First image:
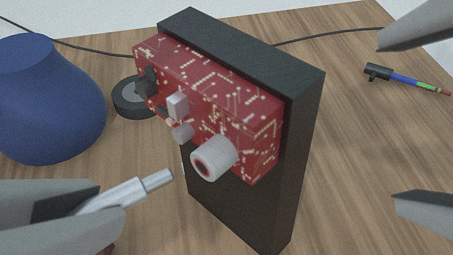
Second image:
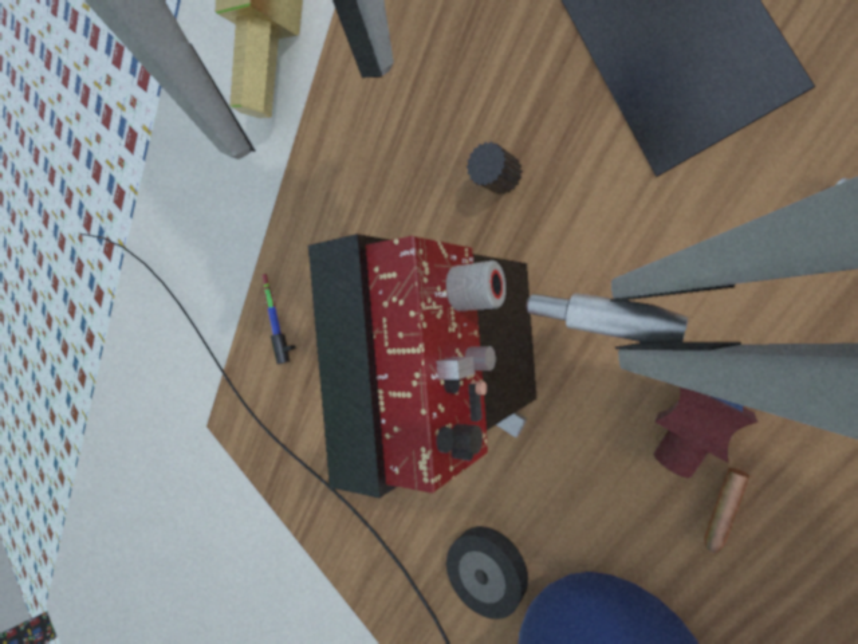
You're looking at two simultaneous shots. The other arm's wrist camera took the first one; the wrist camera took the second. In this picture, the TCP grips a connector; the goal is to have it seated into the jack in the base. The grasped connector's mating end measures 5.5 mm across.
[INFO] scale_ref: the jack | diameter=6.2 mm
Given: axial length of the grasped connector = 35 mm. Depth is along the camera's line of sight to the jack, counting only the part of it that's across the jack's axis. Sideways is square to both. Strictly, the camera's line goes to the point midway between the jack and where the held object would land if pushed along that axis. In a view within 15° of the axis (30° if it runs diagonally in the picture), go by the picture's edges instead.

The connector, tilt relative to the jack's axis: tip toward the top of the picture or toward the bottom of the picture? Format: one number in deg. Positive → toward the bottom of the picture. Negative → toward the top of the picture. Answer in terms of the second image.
-14.0
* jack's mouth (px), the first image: (201, 167)
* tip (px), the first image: (171, 173)
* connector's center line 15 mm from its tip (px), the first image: (130, 193)
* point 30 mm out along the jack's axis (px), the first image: (130, 225)
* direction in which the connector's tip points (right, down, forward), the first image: [0.85, -0.40, 0.35]
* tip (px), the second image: (529, 303)
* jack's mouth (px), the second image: (496, 284)
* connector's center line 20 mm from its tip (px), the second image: (611, 317)
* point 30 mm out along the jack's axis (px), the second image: (617, 270)
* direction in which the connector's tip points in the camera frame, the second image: [-0.83, -0.19, 0.53]
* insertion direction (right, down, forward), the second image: [-0.84, 0.05, 0.55]
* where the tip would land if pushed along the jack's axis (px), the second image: (498, 306)
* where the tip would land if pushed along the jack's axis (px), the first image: (190, 158)
